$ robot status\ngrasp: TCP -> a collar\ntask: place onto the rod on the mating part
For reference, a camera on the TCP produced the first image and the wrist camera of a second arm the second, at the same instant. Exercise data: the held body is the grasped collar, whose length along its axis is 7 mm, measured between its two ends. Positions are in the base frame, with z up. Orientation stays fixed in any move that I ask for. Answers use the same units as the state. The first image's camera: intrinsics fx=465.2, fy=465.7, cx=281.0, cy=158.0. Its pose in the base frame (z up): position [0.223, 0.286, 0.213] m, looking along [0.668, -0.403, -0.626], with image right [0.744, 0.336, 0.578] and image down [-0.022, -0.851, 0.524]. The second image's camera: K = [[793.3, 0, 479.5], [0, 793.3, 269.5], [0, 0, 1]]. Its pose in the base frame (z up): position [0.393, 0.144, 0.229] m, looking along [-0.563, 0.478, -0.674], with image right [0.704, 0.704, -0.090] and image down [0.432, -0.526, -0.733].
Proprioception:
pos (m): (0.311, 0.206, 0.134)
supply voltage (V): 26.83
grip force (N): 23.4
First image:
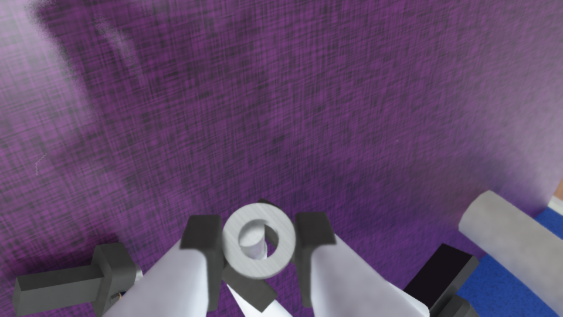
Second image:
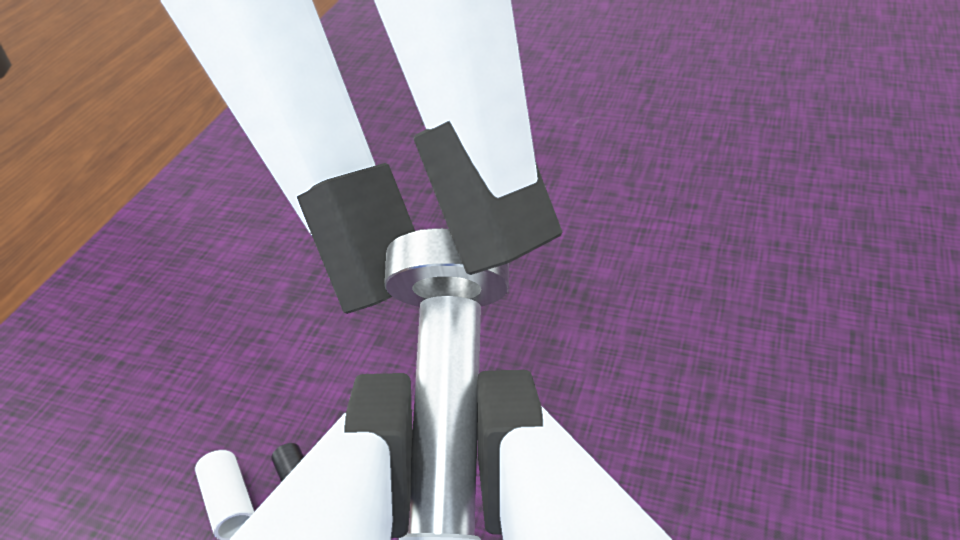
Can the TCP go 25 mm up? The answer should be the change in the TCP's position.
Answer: (0.000, 0.000, 0.025)
